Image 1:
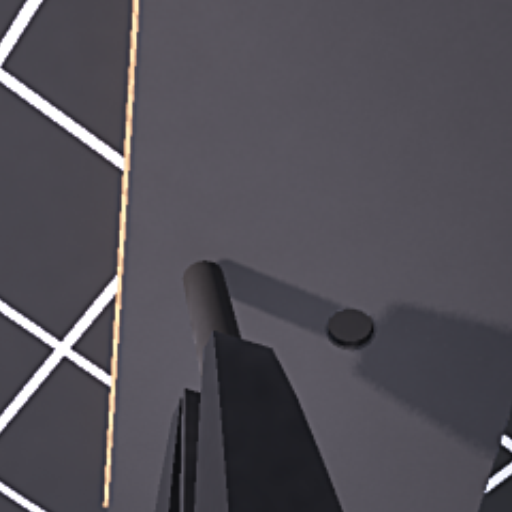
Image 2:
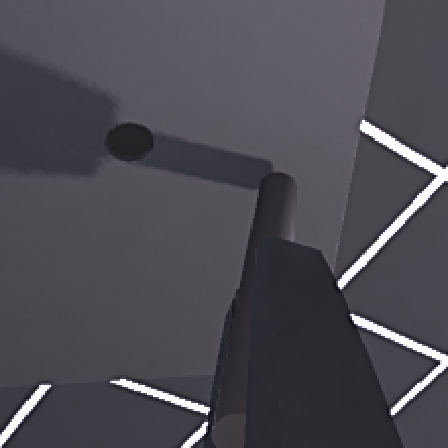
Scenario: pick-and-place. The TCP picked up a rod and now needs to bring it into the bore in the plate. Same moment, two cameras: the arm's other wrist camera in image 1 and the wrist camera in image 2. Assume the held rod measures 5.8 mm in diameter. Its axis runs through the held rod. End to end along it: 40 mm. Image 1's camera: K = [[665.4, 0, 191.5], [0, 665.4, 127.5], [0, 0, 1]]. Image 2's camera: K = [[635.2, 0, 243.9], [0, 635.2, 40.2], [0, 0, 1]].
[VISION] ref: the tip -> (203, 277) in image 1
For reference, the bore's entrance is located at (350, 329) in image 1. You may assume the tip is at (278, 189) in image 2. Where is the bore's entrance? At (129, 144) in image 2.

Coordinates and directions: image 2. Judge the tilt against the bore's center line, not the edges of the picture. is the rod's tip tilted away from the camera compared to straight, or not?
yes

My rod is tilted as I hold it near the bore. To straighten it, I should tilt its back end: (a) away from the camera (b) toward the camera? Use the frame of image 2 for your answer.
a

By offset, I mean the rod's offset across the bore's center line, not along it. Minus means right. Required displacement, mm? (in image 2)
20.5 mm

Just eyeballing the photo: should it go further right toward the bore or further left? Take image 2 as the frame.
It should go further left.

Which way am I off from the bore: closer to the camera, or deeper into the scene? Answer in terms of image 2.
Deeper into the scene.

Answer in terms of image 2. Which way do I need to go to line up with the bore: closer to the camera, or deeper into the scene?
Closer to the camera.

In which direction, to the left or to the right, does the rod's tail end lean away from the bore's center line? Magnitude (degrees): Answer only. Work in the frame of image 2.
left, 15°

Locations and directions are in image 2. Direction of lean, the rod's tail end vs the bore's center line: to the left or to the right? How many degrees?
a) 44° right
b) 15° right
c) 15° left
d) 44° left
c

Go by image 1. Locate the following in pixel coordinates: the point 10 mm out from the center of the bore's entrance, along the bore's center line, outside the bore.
(357, 376)

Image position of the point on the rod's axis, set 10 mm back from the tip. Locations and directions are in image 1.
(214, 326)

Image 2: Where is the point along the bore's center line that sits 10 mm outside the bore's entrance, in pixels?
(127, 188)

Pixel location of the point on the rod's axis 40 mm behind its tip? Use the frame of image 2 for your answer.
(243, 436)

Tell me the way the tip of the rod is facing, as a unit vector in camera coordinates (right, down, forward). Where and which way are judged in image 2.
[0.13, -0.34, 0.93]

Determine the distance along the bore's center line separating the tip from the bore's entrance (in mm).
2.4 mm

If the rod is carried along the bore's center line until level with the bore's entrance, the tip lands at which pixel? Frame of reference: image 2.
(275, 179)

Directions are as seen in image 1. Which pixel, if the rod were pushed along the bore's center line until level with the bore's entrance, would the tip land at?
(205, 268)

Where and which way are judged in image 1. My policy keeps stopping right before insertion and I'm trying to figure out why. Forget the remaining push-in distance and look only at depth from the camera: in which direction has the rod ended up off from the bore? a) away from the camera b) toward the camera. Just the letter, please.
b

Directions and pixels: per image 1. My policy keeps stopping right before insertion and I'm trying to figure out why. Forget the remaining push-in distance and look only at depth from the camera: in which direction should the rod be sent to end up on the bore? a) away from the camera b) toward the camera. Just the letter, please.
a
